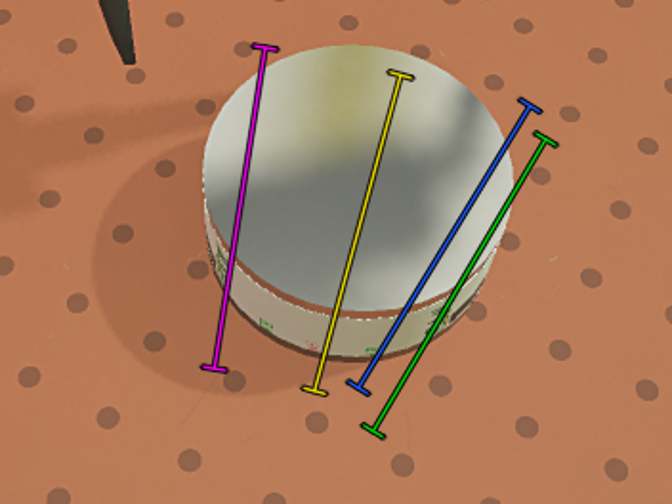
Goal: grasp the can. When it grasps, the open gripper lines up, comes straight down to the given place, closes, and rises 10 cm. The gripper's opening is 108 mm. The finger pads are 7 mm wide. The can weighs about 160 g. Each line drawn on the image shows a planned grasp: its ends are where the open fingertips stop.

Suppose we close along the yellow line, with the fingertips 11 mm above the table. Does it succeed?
Yes.
